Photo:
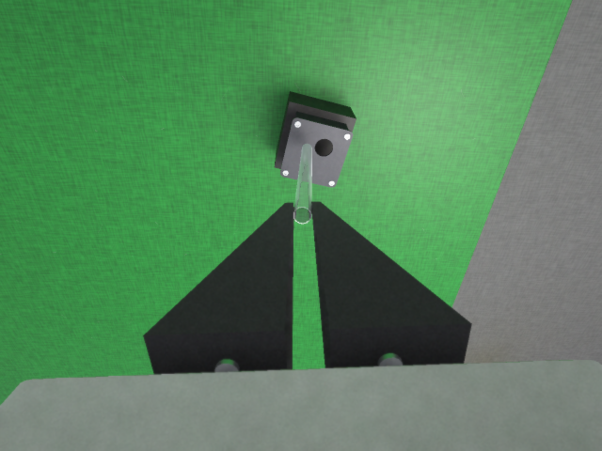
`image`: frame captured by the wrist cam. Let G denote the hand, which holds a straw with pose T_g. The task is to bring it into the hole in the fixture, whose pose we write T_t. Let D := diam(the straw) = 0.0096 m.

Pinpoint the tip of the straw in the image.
(307, 148)
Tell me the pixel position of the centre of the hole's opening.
(323, 147)
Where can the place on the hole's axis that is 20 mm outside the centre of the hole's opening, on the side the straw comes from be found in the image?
(325, 155)
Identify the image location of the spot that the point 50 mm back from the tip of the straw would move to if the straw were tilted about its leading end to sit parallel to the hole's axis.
(309, 170)
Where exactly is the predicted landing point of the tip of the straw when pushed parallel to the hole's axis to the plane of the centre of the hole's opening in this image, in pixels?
(306, 142)
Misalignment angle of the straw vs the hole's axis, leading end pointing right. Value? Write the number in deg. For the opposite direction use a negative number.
1.4
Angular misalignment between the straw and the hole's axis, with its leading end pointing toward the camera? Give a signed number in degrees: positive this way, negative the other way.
-9.1
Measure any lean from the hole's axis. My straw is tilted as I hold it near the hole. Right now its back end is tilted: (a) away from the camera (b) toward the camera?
b
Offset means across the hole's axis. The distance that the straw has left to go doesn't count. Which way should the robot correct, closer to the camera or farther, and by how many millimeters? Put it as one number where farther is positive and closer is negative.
+8.1 mm
